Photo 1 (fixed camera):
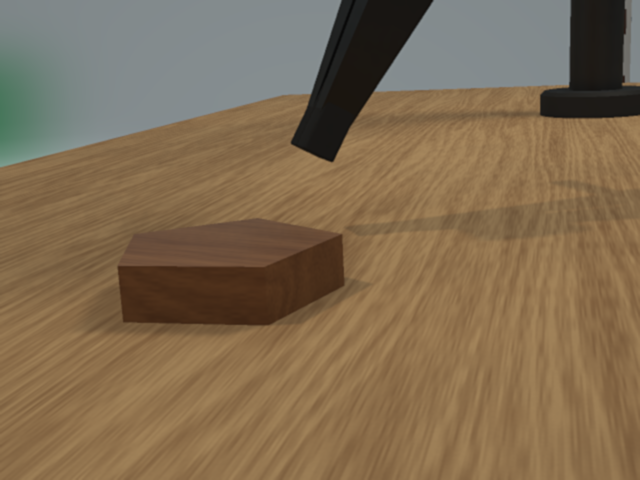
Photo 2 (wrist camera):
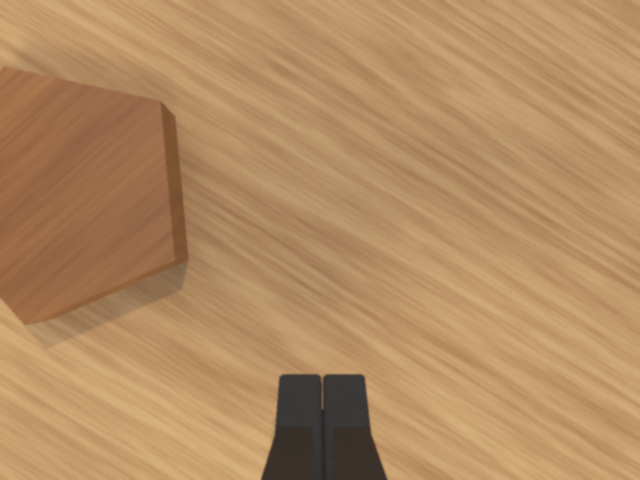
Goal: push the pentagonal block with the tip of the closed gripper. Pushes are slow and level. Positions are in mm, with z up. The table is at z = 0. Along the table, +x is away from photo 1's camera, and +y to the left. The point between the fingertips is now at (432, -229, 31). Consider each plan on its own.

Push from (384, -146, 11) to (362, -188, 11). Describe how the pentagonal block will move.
It slides along with almost no turn.

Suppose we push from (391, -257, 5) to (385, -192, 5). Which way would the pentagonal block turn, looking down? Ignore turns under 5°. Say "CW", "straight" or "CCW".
CCW

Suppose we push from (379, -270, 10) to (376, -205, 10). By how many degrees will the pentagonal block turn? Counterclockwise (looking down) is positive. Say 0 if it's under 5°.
23

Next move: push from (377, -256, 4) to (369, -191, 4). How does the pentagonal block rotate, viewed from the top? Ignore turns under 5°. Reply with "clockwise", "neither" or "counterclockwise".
counterclockwise

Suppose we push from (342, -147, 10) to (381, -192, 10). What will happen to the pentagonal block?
It slides, and turns clockwise by about 40° (seen from above).

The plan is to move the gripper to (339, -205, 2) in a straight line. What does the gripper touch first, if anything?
The pentagonal block
